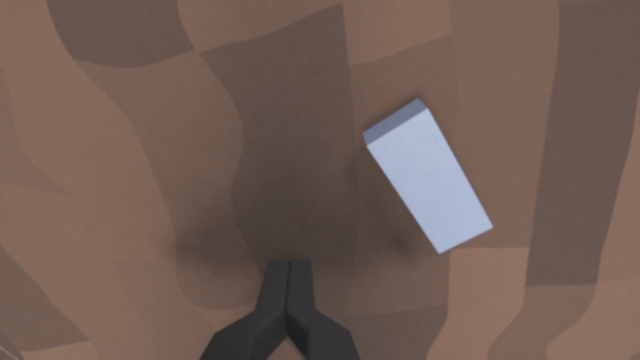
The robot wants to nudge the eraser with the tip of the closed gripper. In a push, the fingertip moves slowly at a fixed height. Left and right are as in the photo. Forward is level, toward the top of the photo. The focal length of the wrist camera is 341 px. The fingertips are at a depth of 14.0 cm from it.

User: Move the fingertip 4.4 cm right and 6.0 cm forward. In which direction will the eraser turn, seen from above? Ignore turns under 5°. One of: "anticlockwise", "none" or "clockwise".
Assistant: clockwise

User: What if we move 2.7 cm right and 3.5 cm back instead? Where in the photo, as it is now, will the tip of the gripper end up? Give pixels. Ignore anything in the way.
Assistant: (352, 331)

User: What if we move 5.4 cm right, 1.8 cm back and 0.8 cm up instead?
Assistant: (420, 320)

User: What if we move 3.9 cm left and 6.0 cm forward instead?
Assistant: (165, 138)
